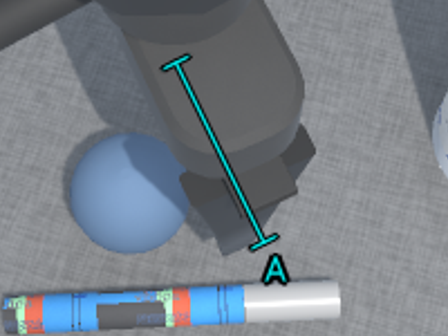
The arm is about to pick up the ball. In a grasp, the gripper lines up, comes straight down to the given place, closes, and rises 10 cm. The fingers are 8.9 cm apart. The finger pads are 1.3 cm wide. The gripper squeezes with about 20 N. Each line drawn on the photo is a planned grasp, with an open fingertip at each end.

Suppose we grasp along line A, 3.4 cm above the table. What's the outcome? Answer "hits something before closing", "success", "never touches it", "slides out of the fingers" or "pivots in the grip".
never touches it
